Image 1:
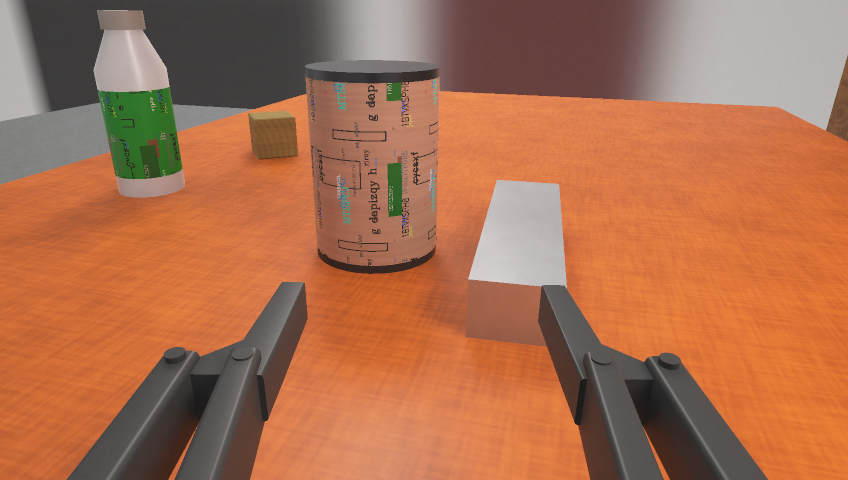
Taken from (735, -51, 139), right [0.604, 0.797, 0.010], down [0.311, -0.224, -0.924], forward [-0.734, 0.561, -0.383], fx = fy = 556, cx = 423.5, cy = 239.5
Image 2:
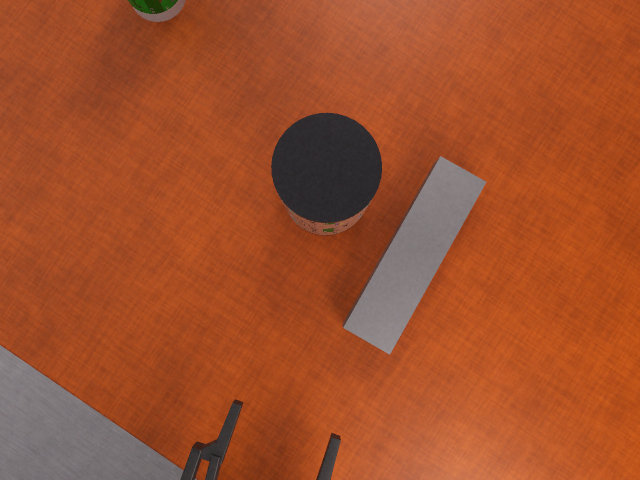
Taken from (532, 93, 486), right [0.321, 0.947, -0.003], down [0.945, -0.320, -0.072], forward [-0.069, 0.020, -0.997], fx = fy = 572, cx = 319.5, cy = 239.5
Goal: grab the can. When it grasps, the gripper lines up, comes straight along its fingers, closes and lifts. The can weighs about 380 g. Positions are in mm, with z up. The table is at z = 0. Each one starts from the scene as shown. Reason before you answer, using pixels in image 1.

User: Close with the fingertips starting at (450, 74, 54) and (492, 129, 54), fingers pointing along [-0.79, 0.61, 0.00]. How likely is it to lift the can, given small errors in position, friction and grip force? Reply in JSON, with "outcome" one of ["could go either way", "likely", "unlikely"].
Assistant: Open fingertips: (293, 172) and (416, 174)
Their height above the table: 54 mm
Way in: a finger hits the can at (416, 188).
Answer: {"outcome": "unlikely"}

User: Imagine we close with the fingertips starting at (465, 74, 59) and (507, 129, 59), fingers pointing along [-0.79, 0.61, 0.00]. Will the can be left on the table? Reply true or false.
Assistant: Open fingertips: (304, 169) and (432, 170)
Their height above the table: 59 mm
Way in: clear.
The fingers overlap it by 7 mm from their tips.
They meet a corner or a slope.
That's too steep for friction to hold.
Answer: true
